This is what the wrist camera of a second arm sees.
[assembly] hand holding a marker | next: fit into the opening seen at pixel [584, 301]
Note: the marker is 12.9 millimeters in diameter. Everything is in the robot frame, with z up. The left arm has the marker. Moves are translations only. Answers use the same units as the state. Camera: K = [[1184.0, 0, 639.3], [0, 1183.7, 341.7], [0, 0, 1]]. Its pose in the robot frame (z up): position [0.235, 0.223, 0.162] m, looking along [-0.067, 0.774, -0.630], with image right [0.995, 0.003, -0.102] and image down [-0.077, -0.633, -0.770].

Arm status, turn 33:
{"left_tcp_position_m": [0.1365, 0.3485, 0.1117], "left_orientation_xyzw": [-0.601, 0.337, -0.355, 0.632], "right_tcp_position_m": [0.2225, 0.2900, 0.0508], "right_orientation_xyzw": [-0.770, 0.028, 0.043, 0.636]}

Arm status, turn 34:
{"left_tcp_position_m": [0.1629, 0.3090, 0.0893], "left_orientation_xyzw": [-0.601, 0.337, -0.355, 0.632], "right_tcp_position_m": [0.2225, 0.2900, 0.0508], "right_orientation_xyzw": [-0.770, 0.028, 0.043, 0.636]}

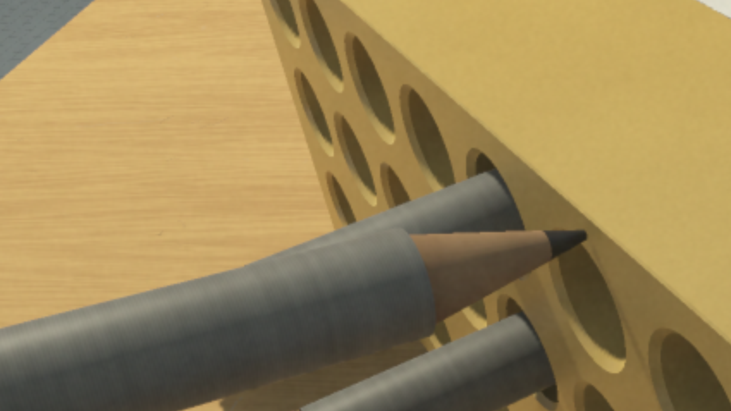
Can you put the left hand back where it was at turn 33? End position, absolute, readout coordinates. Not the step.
[0.1365, 0.3485, 0.1117]
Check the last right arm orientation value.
[-0.770, 0.028, 0.043, 0.636]
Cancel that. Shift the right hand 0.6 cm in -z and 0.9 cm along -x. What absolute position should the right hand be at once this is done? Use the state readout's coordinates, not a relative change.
[0.2135, 0.2900, 0.0448]
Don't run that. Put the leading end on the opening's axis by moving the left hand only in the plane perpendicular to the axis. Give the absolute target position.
[0.1609, 0.3123, 0.0766]
